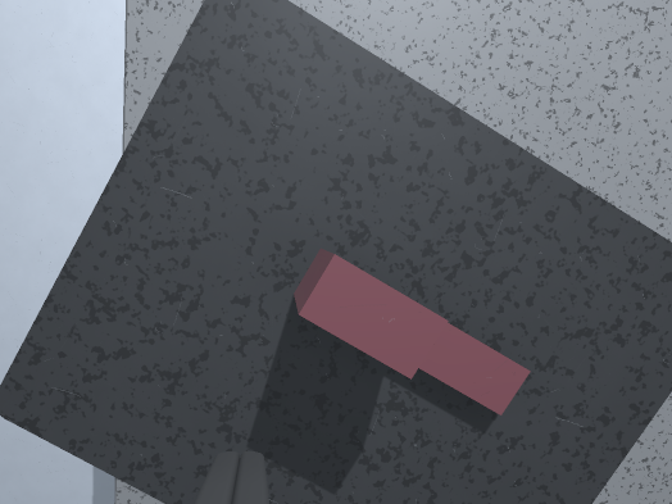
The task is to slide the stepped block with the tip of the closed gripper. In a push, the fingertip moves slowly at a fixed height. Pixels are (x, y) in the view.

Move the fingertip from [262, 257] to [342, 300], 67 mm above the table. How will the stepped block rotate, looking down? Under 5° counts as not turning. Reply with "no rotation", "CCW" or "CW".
no rotation
